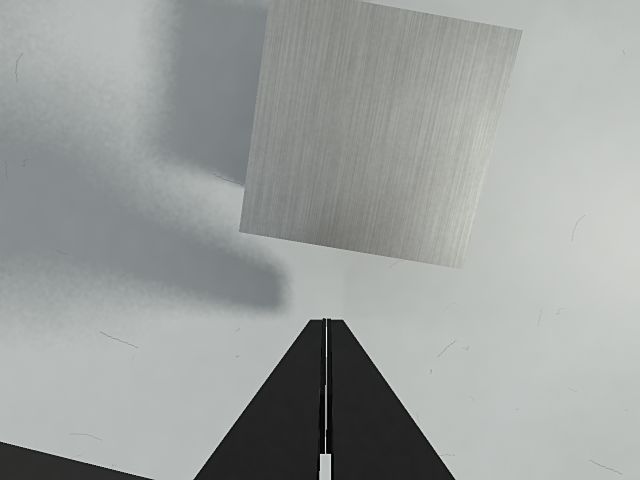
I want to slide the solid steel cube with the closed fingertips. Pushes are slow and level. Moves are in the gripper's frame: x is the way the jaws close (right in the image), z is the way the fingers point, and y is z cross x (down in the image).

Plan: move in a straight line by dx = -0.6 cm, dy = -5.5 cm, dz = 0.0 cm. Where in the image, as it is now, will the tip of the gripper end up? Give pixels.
(305, 133)

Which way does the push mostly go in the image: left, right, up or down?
up

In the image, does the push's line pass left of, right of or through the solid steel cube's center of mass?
Left of it

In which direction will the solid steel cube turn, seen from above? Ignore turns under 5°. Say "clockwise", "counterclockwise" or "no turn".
clockwise
